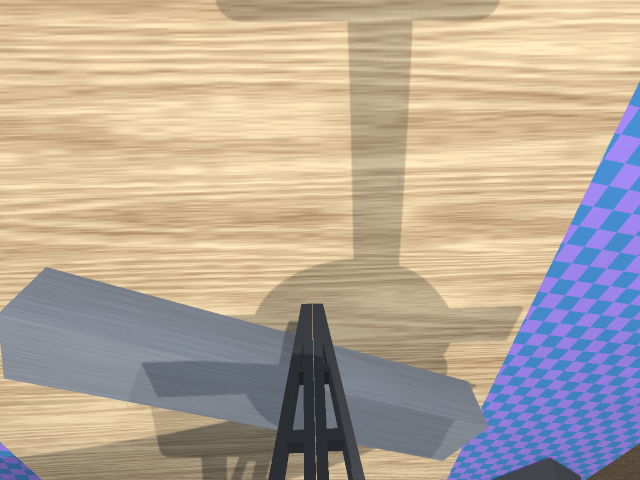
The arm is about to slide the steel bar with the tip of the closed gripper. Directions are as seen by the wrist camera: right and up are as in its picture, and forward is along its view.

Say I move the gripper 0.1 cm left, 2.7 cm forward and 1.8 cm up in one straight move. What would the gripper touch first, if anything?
The table

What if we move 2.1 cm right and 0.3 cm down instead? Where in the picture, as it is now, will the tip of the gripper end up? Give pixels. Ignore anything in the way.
(365, 317)

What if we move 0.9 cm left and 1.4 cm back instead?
(286, 319)

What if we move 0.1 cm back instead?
(312, 311)

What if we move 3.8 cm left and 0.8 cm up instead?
(214, 289)

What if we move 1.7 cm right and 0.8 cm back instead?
(358, 315)
